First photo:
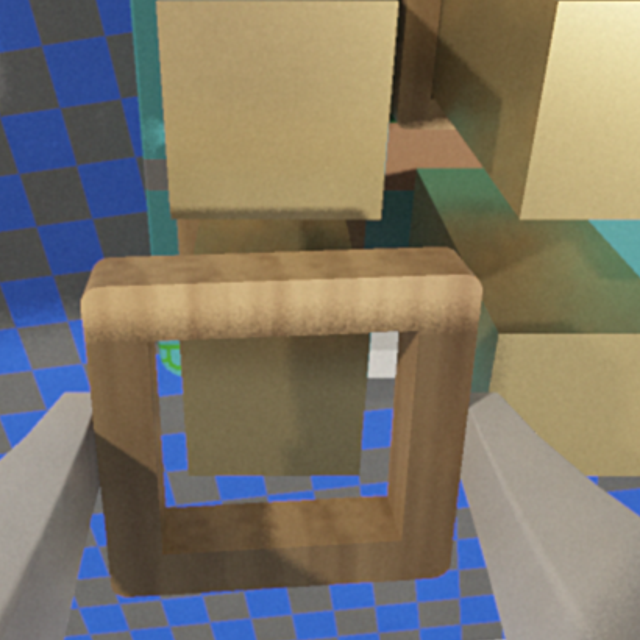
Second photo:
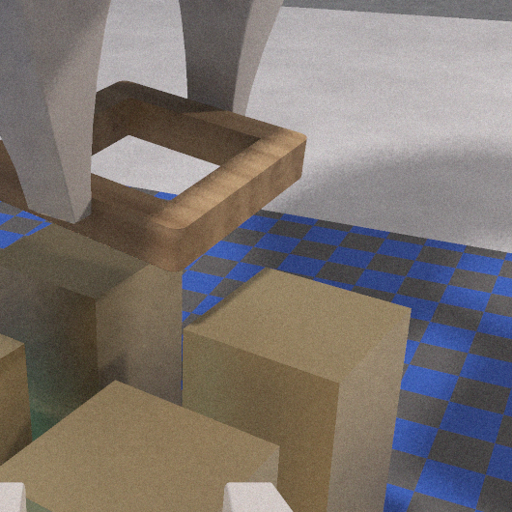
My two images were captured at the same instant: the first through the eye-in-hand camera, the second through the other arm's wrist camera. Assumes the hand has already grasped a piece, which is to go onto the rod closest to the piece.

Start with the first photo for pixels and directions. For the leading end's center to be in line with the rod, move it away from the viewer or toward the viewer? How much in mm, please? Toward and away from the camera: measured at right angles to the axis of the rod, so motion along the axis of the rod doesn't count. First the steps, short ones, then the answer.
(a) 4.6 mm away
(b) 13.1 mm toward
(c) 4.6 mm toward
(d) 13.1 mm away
The first photo: leading end at x=278, y=407, rod at x=274, y=408
The second photo: leading end at x=145, y=184, rod at x=83, y=251
Let g be the gap along the axis, d the offset away from the first photo's camera, and s the offset to the right in the first photo
s ≈ 0.4 mm
In the first photo it looks -0.1 mm out along the axis: 0.65 g + 0.76 d = -0.1
In the second photo it looks 10.0 mm across the axis (right is positive): -0.78 d - 0.63 s = 10.0
Solving: g = 15.2 mm, d = -13.1 mm
Answer: d

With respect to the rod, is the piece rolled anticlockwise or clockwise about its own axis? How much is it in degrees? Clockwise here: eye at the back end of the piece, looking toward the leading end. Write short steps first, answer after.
Across its leading end, its midline runs from x=106, y=415 to x=444, y=400
Matched to the rod, that would run from x=106, y=415 to x=444, y=400
So it's rolled about 0°
Answer: 0°

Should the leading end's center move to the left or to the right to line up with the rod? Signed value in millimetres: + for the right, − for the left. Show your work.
Leading end at x=278, y=407, rod at x=274, y=408
Gap along the axis ≈ 15.1 mm
Pushed straight on, it lands at x=276, y=326
Its miss has a component of 3.4 px to the right
Scale that way ≈ 7.75 px/mm
Offset = 3.4 / 7.75 = 0.4 mm
Answer: -0.4

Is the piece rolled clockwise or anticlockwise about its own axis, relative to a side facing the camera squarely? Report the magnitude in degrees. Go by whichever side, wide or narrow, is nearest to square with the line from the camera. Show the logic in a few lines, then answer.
Across its leading end, its midline runs from x=106, y=415 to x=444, y=400
Square to the camera, that would run from x=109, y=434 to x=444, y=381
So it's rolled about 7° clockwise
Answer: 7° clockwise

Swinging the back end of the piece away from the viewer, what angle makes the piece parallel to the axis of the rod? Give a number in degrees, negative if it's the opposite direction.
6

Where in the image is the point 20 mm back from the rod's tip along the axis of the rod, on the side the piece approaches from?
x=276, y=532

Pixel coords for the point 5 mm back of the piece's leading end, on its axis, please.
x=282, y=436

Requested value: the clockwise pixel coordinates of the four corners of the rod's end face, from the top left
x=178, y=334, x=371, y=334, x=359, y=475, x=188, y=475

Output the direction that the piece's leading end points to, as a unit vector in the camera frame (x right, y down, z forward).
[-0.07, -0.36, 0.93]

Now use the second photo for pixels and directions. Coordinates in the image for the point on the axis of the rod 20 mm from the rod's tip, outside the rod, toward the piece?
x=78, y=138

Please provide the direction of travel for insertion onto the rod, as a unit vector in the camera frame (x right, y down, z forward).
[0.03, 0.89, 0.46]

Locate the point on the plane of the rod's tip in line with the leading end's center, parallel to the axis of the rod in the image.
x=146, y=271
